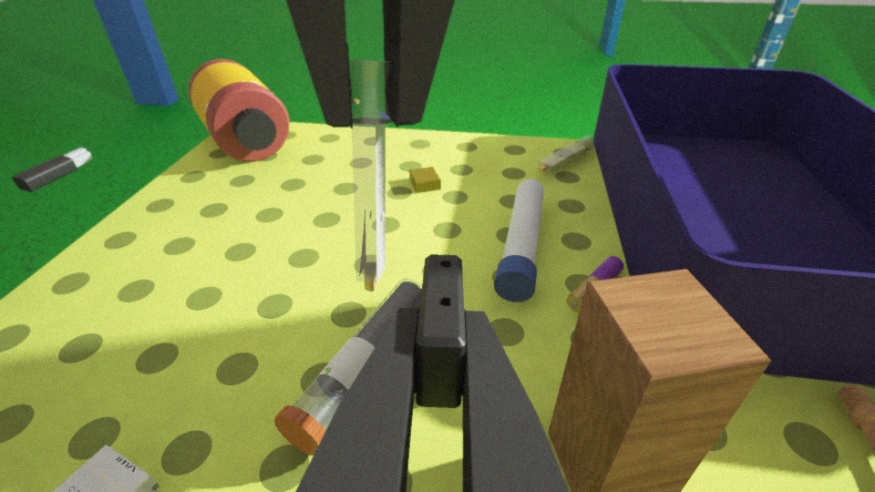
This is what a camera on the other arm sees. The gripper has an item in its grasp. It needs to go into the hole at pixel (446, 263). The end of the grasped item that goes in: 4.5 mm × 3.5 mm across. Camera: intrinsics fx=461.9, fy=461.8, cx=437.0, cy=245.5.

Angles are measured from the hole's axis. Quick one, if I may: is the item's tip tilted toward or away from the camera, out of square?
Toward
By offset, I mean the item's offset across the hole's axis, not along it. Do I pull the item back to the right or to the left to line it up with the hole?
right
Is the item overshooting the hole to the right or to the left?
left
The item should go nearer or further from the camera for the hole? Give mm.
Further, 16.0 mm.
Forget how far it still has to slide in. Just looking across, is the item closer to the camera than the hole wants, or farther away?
closer
